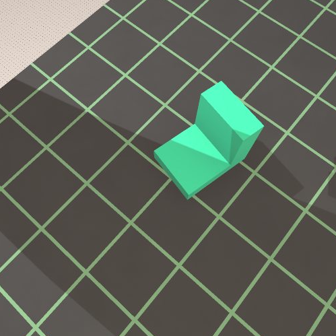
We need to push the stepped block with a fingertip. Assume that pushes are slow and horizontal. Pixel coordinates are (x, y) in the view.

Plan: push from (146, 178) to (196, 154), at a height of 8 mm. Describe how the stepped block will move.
It slides along with almost no turn.
